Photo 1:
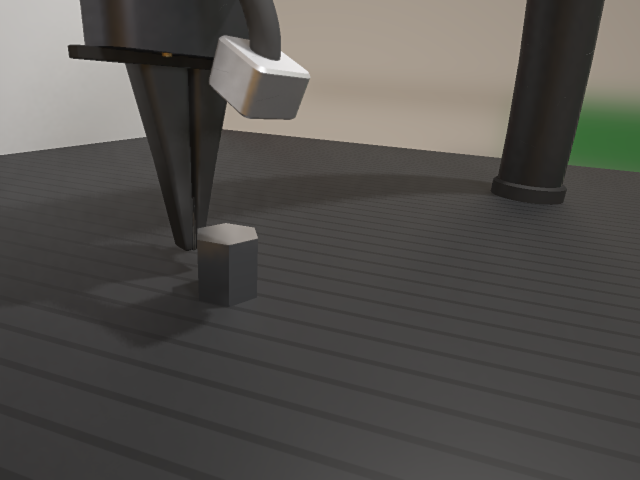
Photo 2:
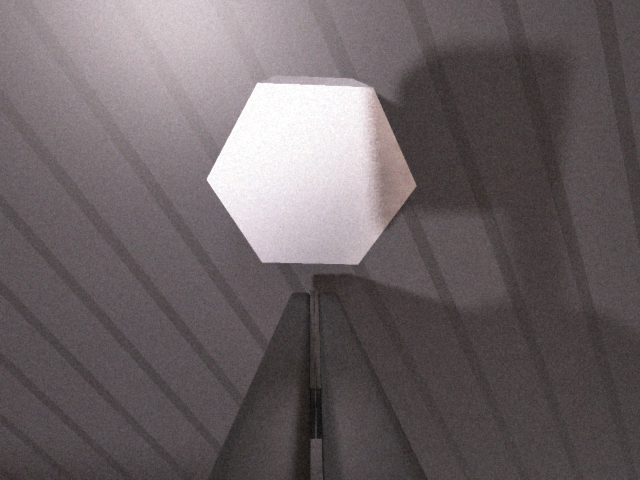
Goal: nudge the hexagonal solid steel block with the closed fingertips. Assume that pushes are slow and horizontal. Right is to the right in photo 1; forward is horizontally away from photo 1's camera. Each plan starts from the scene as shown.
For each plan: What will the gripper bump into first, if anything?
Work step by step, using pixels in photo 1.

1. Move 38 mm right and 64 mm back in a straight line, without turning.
Path of the gripper's tip: (189, 247) to (227, 296)
Height above the table: 15 mm to 15 mm
After 19 mm, a finger hits the hexagonal solid steel block at (198, 228).
Answer: The hexagonal solid steel block

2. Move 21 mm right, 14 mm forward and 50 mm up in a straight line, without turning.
Path of the gripper's tip: (189, 247) to (225, 168)
Height above the table: 15 mm to 65 mm
Nothing is in the way.
Answer: Nothing

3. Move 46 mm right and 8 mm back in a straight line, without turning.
Path of the gripper's tip: (189, 247) to (258, 256)
Height above the table: 15 mm to 15 mm
After 22 mm, a finger hits the hexagonal solid steel block at (217, 233).
Answer: The hexagonal solid steel block

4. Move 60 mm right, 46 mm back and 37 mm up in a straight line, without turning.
Path of the gripper's tip: (189, 247) to (277, 219)
Height above the table: 15 mm to 52 mm
After 21 mm, a finger hits the hexagonal solid steel block at (205, 240).
Answer: The hexagonal solid steel block
